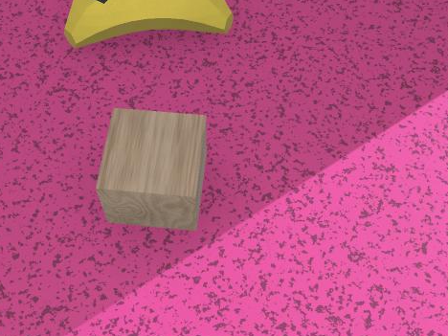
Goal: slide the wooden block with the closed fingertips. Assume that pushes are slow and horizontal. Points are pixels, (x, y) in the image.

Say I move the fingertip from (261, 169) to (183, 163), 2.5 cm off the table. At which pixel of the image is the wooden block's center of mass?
(155, 170)

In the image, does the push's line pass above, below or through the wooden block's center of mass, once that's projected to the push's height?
Through it

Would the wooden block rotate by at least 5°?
No
